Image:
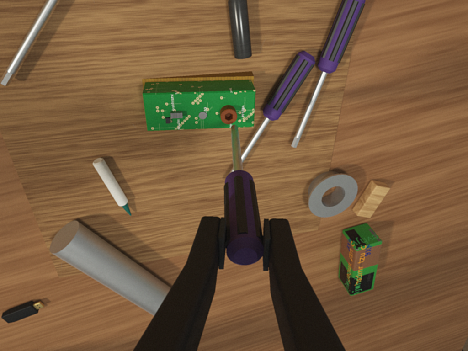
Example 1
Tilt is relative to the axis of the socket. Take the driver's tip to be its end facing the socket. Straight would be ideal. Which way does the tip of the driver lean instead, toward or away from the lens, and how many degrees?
Away from the lens, 4.3°

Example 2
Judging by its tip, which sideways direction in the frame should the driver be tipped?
Left

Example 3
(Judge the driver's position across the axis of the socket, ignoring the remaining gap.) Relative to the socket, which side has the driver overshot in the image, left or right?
Right

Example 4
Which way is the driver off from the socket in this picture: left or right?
right

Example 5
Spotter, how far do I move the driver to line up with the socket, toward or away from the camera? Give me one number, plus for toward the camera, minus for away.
+6 mm

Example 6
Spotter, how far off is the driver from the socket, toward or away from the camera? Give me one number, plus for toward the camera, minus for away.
-6 mm
